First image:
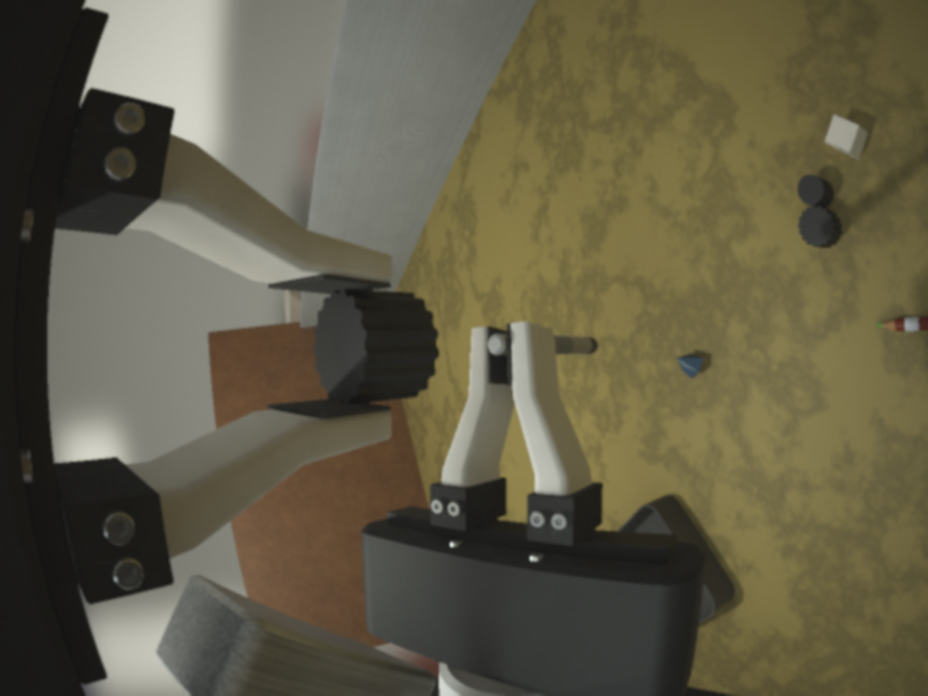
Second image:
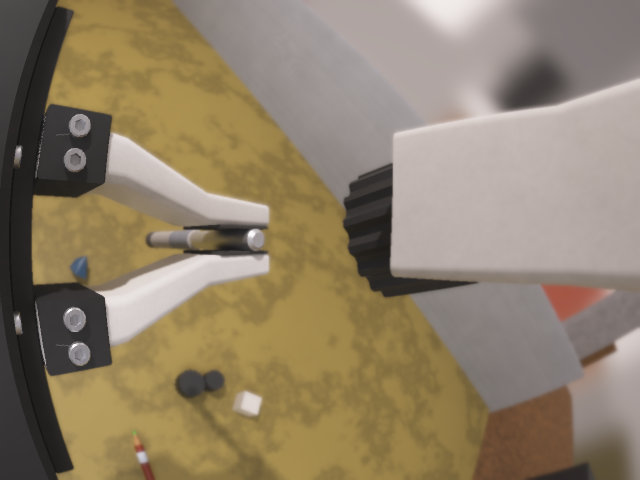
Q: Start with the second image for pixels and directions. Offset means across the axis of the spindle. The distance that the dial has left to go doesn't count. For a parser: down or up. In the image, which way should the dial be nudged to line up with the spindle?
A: down
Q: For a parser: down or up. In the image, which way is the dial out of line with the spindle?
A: up
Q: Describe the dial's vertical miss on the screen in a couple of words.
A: Too far up
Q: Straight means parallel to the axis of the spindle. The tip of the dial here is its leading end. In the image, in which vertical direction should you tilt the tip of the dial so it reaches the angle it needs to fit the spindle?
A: Up
